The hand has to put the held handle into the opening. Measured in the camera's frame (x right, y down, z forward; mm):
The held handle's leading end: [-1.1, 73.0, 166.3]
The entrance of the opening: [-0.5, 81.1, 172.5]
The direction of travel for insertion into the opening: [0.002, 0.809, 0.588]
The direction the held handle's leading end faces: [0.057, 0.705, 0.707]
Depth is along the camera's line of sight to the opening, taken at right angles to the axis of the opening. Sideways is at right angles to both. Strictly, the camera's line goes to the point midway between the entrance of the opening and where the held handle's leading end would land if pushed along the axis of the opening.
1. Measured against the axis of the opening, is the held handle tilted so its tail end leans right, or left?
left
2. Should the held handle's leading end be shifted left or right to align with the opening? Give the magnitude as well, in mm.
0.5 mm right
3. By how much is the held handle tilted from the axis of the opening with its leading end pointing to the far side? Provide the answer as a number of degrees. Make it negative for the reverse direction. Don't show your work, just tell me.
9.1
